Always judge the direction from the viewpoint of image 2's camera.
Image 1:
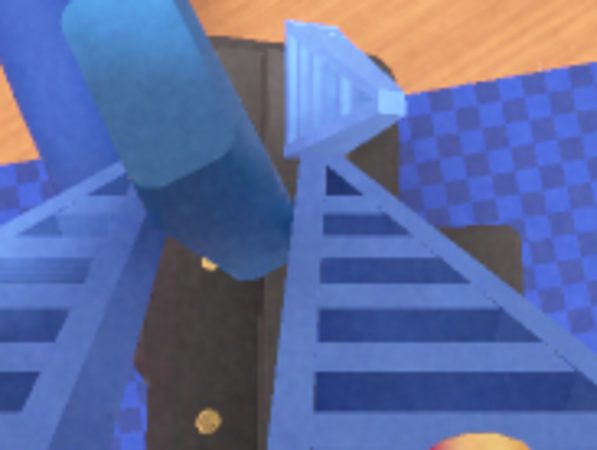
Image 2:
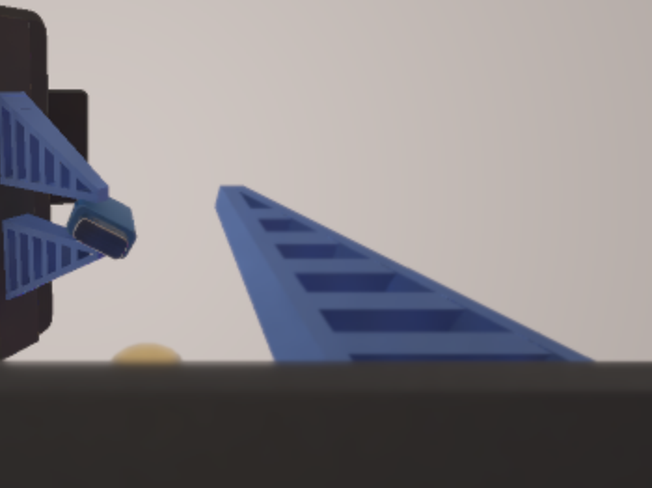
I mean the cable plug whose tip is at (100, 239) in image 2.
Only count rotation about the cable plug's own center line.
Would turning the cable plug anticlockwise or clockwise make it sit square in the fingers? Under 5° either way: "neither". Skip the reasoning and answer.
Anticlockwise

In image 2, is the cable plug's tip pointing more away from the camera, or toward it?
Toward
